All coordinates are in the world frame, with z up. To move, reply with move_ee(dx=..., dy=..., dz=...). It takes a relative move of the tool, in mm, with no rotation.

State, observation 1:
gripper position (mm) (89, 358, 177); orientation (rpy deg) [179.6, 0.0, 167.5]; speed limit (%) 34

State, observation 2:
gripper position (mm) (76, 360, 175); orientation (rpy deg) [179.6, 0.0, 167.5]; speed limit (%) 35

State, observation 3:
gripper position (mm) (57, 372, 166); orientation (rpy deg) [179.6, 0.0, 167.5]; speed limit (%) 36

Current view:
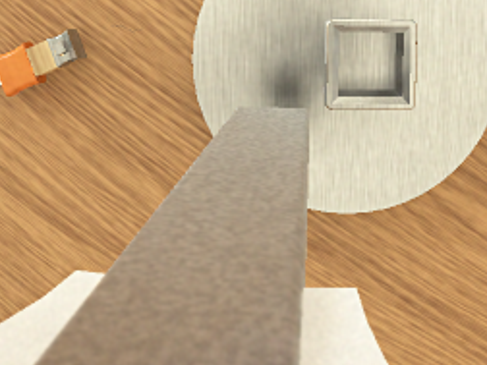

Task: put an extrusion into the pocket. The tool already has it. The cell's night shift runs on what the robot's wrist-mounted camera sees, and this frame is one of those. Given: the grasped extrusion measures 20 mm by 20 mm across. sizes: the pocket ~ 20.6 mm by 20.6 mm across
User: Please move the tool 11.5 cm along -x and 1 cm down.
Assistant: move_ee(dx=-115, dy=0, dz=-10)
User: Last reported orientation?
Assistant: [179.6, 0.0, 167.5]
